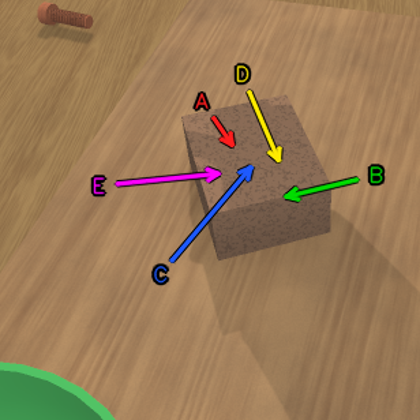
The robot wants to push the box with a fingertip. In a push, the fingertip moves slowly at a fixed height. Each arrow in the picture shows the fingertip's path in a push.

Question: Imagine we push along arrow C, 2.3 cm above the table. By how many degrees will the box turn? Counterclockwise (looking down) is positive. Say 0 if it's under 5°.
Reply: 27
